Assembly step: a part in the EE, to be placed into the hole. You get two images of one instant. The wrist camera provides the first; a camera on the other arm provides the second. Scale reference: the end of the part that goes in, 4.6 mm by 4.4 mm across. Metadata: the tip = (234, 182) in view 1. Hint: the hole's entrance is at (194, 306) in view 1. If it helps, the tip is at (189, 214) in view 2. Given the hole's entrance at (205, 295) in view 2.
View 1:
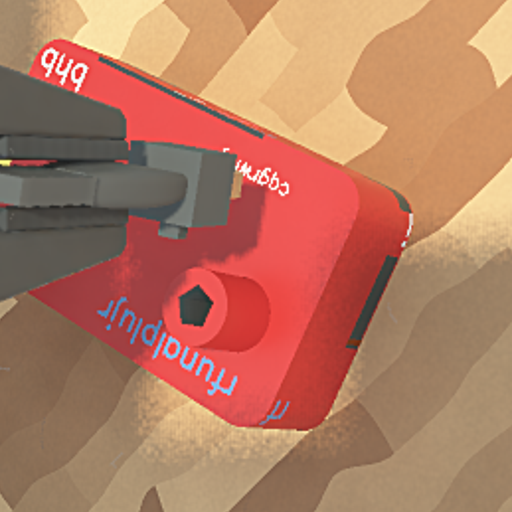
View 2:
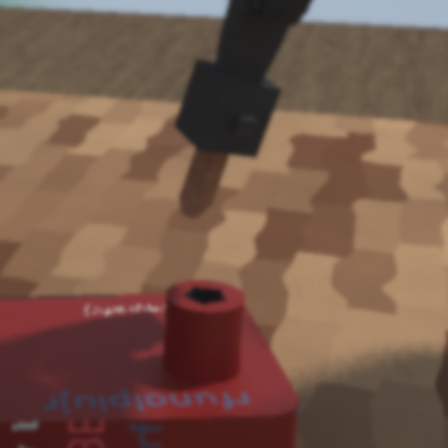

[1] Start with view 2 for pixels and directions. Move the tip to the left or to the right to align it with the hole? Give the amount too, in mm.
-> right, 2.6 mm
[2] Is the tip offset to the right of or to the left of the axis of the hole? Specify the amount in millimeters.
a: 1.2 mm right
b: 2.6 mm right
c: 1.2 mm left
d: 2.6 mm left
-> d
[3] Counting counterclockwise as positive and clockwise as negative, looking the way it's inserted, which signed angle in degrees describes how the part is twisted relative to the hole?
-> 14°
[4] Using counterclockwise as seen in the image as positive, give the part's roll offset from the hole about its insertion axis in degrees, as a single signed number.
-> 14
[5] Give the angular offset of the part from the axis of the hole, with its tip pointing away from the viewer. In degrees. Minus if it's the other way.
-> +1
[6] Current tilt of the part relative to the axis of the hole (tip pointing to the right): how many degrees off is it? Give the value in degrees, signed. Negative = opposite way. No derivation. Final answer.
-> -15
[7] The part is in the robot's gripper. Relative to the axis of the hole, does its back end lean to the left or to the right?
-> right
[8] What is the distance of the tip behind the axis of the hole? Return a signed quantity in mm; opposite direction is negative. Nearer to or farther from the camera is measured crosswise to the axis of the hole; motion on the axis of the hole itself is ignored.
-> +16.3
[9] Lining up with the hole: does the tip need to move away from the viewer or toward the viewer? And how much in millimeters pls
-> toward, 16.3 mm
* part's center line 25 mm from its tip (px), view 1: (142, 183)
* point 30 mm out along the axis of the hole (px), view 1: (35, 279)
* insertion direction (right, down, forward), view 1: [0.58, 0.17, 0.80]
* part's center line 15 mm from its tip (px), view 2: (224, 114)
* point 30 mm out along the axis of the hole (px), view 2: (218, 60)
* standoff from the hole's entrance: 4.6 mm
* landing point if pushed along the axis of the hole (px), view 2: (187, 245)
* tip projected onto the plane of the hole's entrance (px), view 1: (254, 188)
